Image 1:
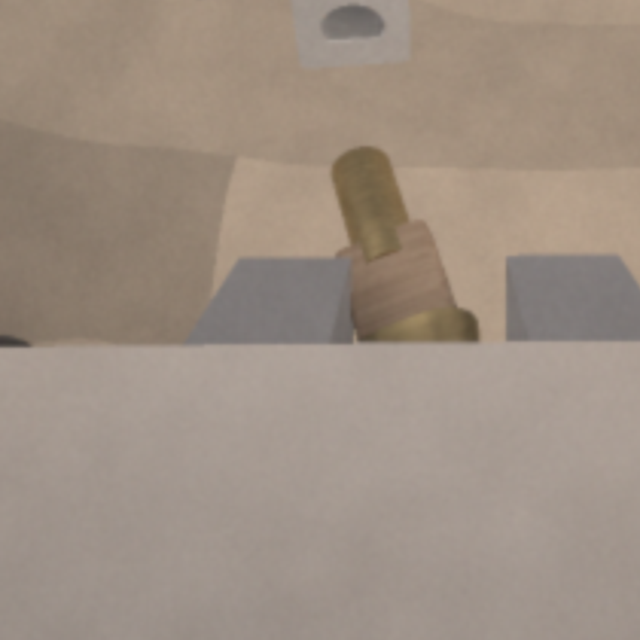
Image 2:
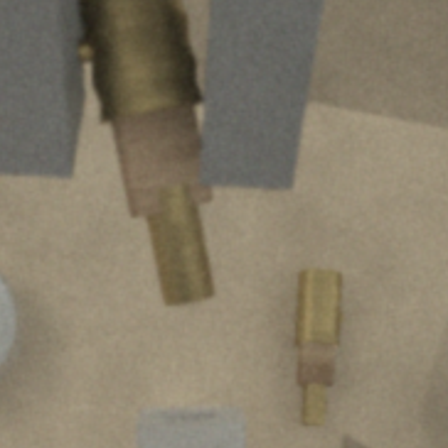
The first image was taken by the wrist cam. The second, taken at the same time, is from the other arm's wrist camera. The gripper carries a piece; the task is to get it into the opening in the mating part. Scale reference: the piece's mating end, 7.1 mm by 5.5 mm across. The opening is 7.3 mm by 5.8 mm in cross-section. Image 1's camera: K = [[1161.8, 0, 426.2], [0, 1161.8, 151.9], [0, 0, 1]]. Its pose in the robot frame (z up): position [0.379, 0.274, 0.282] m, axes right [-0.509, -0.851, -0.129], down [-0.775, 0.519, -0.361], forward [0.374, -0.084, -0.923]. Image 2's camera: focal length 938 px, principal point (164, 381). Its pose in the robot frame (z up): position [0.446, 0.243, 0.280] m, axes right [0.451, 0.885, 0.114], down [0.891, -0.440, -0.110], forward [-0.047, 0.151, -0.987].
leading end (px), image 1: (360, 166)
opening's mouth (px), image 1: (352, 28)
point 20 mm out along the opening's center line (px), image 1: (361, 166)
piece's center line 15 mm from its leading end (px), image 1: (391, 269)
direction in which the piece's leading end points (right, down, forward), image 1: [-0.26, -0.72, 0.64]
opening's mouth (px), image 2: (190, 415)
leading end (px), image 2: (190, 300)
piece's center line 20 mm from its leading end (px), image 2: (159, 149)
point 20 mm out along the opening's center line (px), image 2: (187, 257)
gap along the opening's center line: 14.3 mm
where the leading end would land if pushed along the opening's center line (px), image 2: (192, 405)
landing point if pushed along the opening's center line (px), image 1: (353, 71)
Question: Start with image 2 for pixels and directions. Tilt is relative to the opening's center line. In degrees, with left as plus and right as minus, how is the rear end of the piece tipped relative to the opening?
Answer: +10°
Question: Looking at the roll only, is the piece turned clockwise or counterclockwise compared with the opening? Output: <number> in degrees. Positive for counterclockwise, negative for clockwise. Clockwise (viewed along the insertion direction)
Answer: 14
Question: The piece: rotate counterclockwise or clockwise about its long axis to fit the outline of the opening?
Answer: clockwise
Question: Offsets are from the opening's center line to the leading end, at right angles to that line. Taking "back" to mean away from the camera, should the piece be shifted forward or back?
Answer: forward
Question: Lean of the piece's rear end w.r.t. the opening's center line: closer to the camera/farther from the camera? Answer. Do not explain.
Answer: closer
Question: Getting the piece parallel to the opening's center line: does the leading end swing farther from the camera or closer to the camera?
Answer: closer
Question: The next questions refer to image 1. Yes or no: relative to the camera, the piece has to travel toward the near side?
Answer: Yes
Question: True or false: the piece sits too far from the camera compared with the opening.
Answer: True
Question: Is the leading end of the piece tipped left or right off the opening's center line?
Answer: left
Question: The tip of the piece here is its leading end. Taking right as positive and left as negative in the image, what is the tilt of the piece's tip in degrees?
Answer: -10°
